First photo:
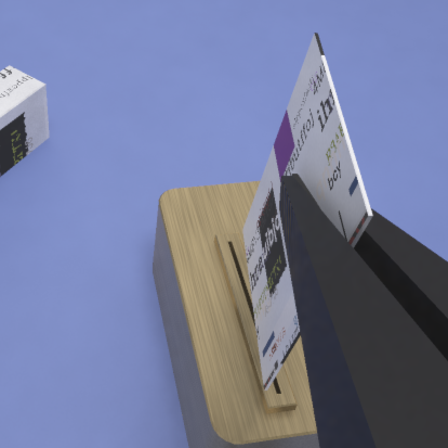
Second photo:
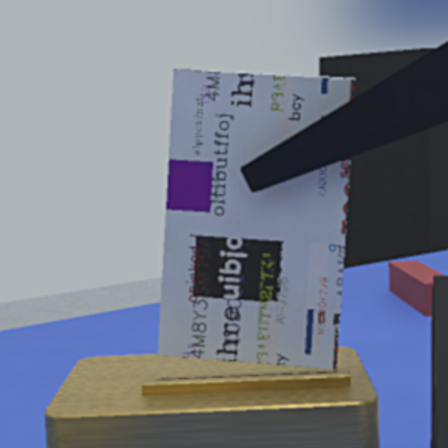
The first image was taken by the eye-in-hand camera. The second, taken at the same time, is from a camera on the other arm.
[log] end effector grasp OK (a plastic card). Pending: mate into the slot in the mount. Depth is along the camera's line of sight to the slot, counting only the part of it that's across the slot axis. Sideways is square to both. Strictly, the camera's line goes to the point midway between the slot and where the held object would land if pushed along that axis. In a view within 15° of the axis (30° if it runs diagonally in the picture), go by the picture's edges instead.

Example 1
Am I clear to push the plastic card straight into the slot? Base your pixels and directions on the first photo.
Not yet. Tilt the plastic card's rear end 4 degrees to the left and 4 degrees away from the viewer, pivoting on its tip. Turn it 9 degrees anticlockwise, as seen from its rear end. Then guide it straight in.
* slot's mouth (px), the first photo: [252, 310]
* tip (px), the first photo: [253, 303]
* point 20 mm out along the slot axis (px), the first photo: [262, 272]
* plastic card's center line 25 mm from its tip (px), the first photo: [272, 260]
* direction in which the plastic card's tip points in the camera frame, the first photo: [-0.08, 0.68, 0.73]
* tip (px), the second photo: [246, 362]
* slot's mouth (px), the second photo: [246, 375]
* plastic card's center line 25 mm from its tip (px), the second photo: [251, 279]
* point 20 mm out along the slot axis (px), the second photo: [244, 309]
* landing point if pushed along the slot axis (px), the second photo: [247, 375]
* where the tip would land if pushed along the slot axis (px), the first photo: [251, 310]
